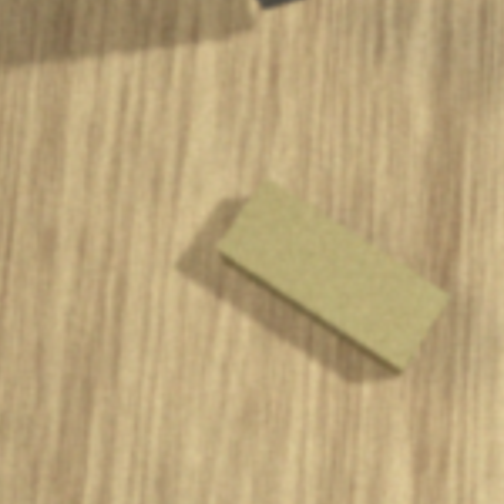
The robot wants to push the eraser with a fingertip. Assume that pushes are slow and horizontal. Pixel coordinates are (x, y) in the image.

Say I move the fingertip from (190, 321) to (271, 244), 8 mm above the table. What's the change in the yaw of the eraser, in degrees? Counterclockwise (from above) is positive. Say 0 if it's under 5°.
-27
